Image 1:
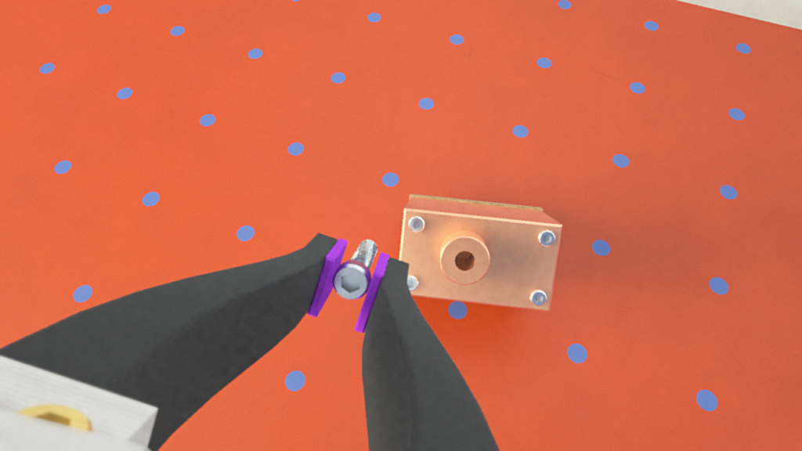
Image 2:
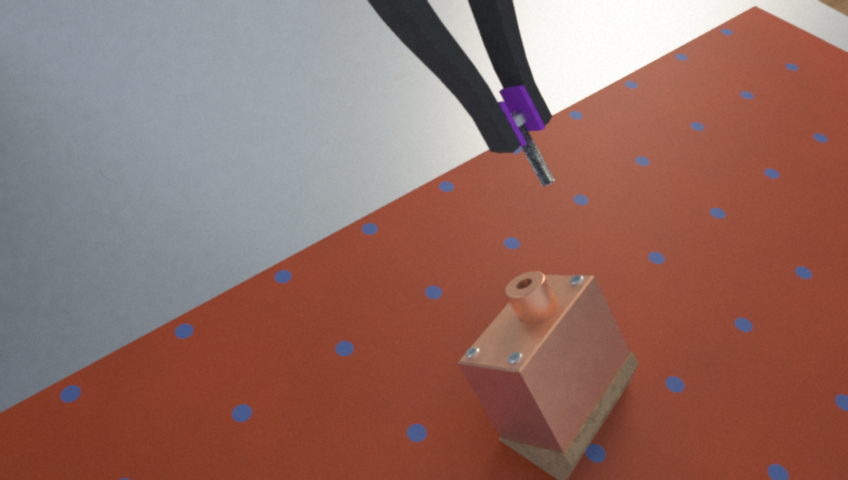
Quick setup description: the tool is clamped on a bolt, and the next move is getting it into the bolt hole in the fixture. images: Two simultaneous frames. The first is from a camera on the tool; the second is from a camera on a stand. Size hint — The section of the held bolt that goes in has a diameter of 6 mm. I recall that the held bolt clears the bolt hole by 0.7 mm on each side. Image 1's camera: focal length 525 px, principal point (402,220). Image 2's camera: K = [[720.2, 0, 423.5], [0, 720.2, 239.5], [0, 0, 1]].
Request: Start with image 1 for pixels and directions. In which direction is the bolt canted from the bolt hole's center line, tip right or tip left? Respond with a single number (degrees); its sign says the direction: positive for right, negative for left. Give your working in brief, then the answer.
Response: Tip at (368,248)
30 mm back along its center line: (352,278)
If it were straight, that would be at (351,271)
The difference has a component of 1.2 px right
At about 3.92 px/mm, that's 1.2 / 3.92 = 0.3 mm
Its tail end leans asin(0.3 / 30) = 1° that way, so its tip points left
So: -1

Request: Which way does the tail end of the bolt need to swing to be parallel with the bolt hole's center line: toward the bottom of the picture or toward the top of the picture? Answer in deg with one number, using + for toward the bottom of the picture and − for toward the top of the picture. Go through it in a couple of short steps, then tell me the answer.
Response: Tip at (368,248)
30 mm back along its center line: (352,278)
If it were straight, that would be at (351,271)
The difference has a component of 7.5 px toward the bottom of the picture
At about 3.86 px/mm, that's 7.5 / 3.86 = 1.9 mm
Its tail end leans asin(1.9 / 30) = 4° that way, so its tip points toward the top of the picture
So: -4

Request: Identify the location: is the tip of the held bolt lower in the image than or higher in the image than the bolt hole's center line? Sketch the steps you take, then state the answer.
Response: Tip at (368,248), bolt hole at (464,260)
Gap along the axis ≈ 29.1 mm
Pushed straight in, it lands at (379,232)
Its miss has a component of 26.8 px toward the top of the picture
Scale that way ≈ 2.71 px/mm
Offset = 26.8 / 2.71 = 9.9 mm
So: Higher
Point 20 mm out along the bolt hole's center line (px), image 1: (467,274)
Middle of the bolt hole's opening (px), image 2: (524,283)
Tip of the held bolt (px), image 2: (548,182)
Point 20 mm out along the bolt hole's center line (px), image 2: (504,245)
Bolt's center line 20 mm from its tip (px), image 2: (526,142)
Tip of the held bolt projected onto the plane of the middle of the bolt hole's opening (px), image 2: (574,238)
